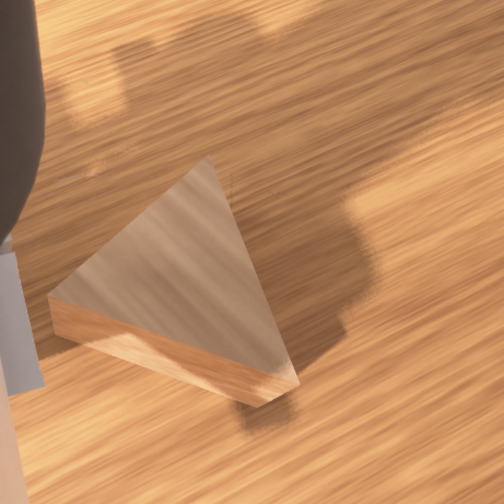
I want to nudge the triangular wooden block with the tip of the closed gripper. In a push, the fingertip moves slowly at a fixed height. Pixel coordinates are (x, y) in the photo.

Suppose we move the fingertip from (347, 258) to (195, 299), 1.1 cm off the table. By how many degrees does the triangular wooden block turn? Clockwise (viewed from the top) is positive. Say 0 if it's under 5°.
0
